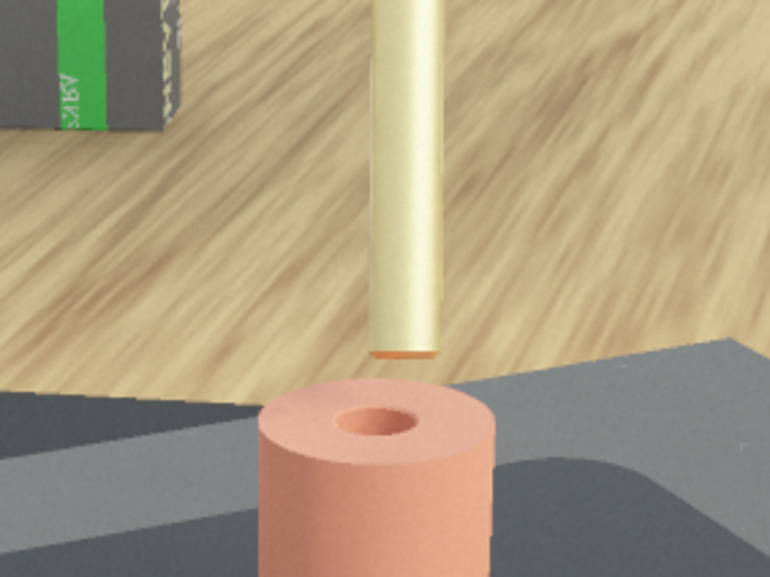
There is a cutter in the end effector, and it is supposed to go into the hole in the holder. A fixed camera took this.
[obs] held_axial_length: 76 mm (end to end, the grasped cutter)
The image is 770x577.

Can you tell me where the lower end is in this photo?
(404,359)
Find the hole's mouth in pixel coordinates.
(375,419)
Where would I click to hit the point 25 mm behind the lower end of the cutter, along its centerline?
(407,57)
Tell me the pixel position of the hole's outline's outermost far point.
(376,405)
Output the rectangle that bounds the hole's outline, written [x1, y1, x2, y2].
[335, 405, 415, 434]
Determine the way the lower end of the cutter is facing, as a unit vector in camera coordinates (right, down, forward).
[0.00, 1.00, 0.06]
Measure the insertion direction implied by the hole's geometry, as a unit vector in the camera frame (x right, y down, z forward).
[0.04, 0.91, 0.42]
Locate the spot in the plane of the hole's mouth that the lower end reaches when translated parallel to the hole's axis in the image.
(402,423)
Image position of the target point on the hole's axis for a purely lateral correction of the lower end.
(376,356)
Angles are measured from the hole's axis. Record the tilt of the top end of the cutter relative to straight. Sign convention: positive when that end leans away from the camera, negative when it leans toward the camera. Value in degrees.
21°
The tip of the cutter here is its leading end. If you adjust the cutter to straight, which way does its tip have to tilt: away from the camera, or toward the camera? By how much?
Away from the camera, 21 degrees
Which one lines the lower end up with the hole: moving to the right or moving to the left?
left
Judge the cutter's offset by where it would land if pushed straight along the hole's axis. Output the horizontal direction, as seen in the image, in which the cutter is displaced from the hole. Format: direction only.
right
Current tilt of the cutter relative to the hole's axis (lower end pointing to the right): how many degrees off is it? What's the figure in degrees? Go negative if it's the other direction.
1
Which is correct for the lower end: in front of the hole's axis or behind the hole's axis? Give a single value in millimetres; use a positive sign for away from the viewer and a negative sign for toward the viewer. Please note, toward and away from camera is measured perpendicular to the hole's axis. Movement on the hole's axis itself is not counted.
-1
